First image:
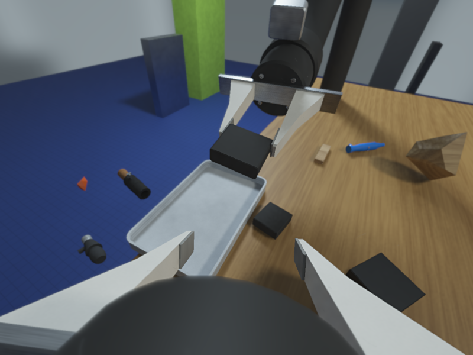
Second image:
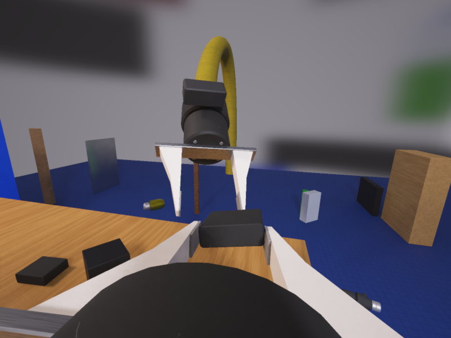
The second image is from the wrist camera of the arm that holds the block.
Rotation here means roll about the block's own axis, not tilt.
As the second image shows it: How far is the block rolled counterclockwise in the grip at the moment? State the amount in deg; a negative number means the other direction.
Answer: 8

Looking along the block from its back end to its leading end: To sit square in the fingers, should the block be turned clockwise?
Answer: yes
